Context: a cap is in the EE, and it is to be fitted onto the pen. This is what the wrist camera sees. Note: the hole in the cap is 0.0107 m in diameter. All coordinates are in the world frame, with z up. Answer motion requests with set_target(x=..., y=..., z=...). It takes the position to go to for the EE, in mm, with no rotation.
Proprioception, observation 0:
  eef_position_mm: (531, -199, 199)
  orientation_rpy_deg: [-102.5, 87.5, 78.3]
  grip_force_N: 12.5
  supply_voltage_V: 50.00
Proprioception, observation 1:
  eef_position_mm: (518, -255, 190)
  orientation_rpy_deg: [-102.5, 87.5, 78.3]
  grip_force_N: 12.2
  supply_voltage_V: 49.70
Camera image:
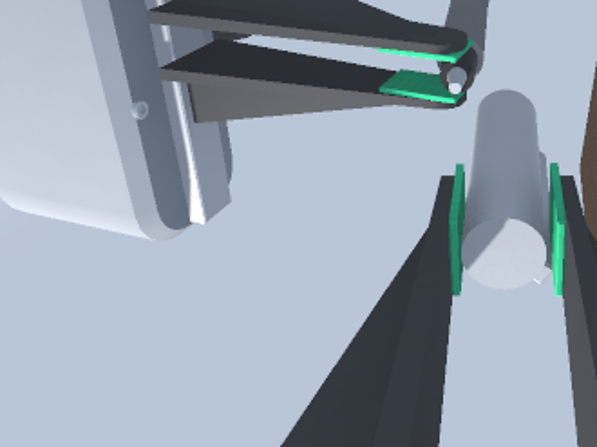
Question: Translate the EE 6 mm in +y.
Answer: set_target(x=518, y=-249, z=190)
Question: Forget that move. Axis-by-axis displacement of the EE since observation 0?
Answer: (-13, -56, -9)
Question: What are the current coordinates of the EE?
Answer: (518, -255, 190)
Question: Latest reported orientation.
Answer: [-102.5, 87.5, 78.3]
